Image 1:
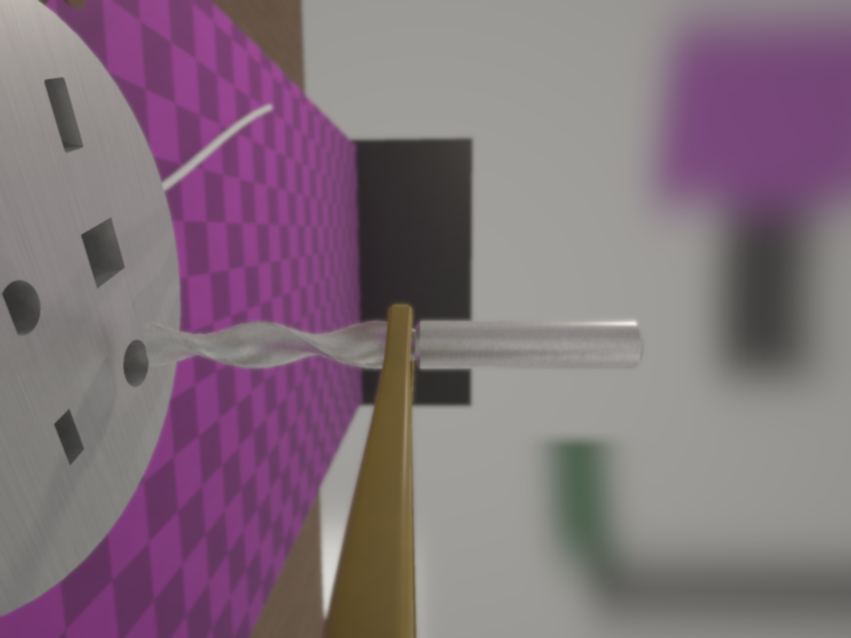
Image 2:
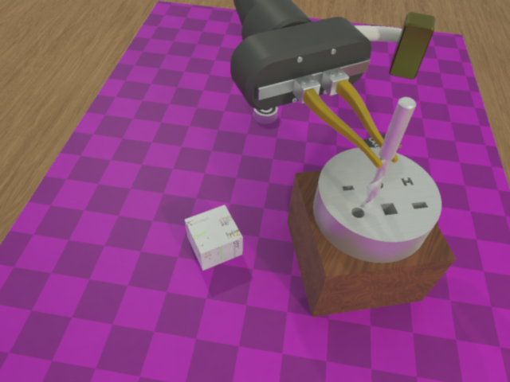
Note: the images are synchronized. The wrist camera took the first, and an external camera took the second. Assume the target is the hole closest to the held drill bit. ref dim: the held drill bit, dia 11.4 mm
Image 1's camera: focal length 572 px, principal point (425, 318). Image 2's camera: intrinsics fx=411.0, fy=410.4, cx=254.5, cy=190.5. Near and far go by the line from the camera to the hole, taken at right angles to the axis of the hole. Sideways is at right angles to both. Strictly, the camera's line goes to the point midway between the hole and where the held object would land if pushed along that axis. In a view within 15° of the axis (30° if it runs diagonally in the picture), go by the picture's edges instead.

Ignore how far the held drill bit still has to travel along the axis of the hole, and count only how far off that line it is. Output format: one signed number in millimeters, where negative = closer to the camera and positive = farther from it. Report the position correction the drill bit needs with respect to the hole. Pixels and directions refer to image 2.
-5.5
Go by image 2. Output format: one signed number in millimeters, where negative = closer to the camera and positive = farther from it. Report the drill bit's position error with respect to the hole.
5.5
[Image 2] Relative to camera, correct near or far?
Near
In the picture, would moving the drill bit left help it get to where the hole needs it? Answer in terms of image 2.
Yes
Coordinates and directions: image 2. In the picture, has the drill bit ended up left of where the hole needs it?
No
